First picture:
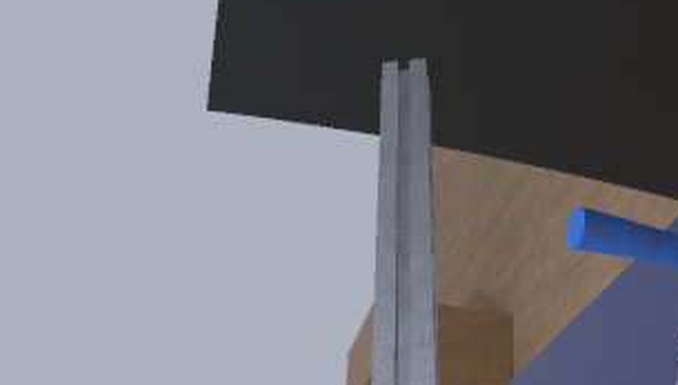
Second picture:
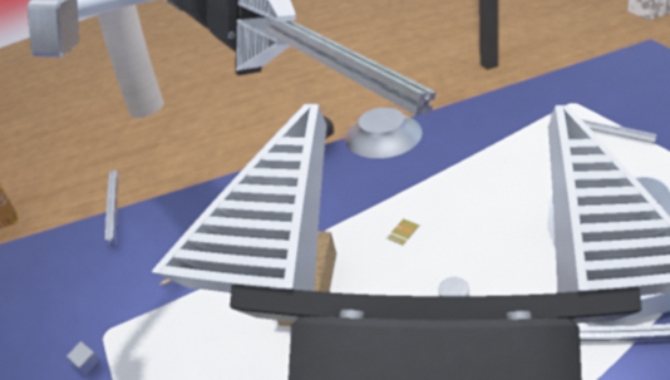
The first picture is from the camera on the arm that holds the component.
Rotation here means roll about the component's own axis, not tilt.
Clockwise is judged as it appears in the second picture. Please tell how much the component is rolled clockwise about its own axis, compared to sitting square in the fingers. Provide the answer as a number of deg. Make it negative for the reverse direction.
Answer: +7.1

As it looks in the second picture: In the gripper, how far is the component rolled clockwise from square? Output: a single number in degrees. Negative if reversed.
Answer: +7.1
